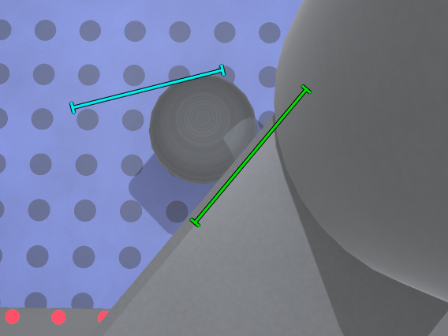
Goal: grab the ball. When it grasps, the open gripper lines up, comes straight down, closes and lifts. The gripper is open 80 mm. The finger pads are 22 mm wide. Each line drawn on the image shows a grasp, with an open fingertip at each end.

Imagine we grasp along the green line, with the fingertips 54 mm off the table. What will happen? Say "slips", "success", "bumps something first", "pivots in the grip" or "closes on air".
closes on air
